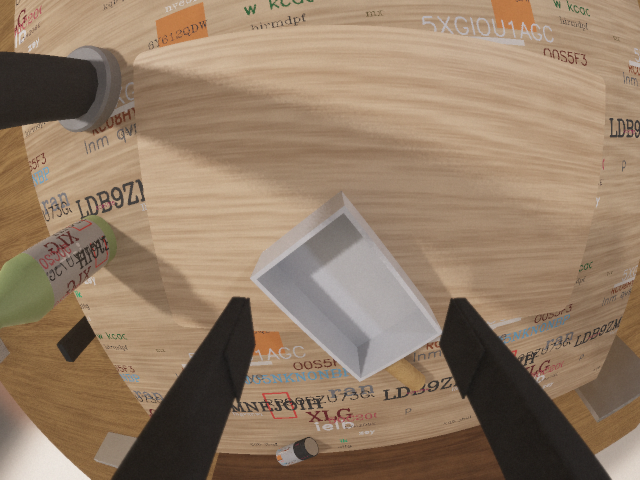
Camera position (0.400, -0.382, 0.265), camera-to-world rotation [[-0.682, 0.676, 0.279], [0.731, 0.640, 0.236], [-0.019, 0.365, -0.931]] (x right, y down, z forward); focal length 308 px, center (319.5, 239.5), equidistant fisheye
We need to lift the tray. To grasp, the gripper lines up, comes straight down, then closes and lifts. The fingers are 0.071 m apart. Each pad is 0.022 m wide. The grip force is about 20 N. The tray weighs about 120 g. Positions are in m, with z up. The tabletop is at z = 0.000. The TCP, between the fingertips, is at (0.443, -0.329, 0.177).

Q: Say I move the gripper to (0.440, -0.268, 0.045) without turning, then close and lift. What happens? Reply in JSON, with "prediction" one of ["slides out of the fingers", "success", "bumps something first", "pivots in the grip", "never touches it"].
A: {"prediction": "success"}
